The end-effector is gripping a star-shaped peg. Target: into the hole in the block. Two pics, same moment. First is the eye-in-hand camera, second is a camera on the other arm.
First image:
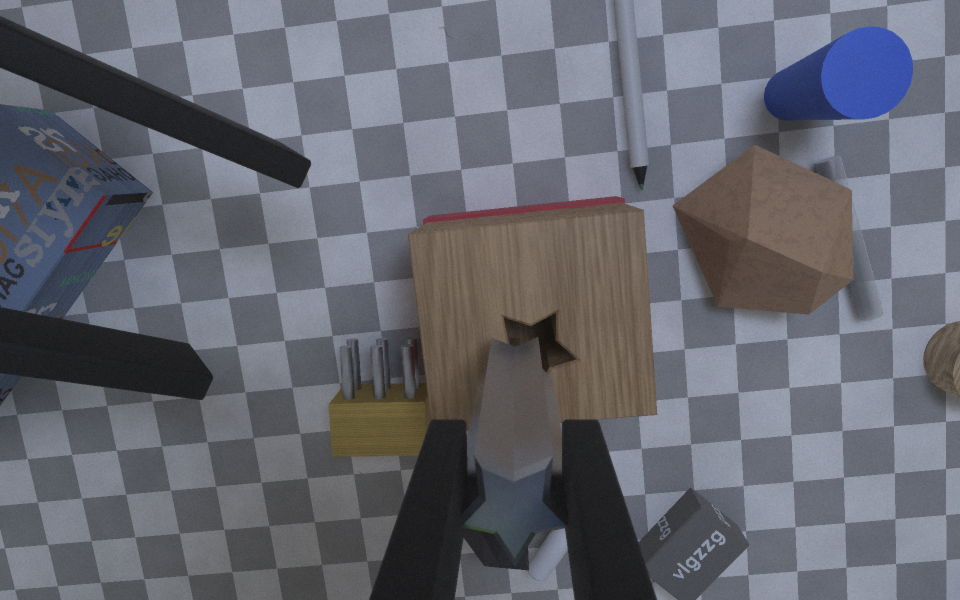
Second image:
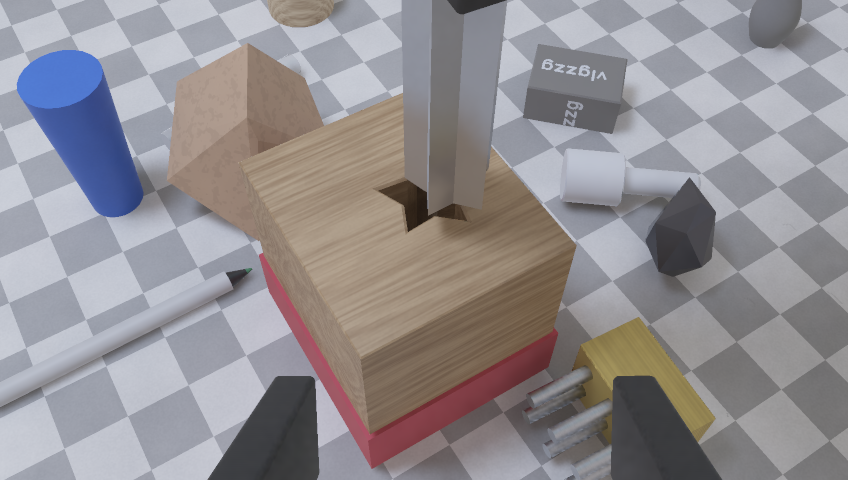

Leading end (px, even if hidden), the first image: (515, 366)
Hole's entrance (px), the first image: (533, 350)
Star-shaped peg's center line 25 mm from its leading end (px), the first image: (515, 392)
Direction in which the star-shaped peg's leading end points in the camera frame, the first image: [0.05, -0.18, 0.98]
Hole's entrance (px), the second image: (428, 192)
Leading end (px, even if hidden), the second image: (448, 186)
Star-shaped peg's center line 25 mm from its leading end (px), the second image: (452, 119)
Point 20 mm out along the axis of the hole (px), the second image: (429, 142)
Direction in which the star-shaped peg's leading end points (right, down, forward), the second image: [-0.01, 0.57, 0.82]
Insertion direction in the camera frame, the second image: [-0.01, 0.57, 0.82]
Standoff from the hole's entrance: 7.0 mm
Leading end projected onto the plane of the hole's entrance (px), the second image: (448, 203)
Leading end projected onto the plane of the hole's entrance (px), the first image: (515, 360)
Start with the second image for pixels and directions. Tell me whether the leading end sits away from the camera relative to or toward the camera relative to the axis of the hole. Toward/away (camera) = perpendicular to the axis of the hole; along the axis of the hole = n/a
Toward
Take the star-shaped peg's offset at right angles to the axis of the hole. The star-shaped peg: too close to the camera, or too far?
Too close
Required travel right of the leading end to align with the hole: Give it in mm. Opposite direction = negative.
-5.4
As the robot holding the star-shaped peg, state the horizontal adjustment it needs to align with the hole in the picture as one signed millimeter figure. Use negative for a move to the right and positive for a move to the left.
+5.4 mm
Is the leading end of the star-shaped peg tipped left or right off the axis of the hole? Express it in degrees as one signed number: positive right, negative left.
0.0
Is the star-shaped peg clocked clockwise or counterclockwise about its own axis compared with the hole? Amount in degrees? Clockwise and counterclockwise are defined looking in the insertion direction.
5.0° clockwise
